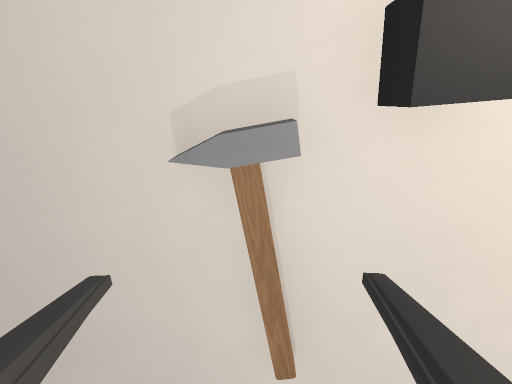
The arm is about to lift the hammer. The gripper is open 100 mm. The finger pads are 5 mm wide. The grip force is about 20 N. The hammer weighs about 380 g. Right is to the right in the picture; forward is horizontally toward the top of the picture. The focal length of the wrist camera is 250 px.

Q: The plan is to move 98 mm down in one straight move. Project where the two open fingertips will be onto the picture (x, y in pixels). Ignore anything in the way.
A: [181, 193] and [312, 192]

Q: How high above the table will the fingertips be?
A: 17 mm

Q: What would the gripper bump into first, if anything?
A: Nothing

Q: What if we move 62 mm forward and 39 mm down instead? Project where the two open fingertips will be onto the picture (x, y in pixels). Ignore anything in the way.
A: [131, 112] and [349, 108]

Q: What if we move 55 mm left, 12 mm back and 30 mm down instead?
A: [45, 258] and [232, 257]

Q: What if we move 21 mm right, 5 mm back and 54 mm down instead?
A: [195, 227] and [360, 225]

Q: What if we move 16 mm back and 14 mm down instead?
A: [134, 288] and [345, 286]

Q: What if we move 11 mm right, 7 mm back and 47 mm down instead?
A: [176, 235] and [348, 233]

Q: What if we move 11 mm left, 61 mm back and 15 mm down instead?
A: [129, 352] and [314, 351]

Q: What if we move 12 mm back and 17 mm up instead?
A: [91, 340] and [376, 338]

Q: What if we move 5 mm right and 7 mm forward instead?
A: [121, 264] and [378, 261]
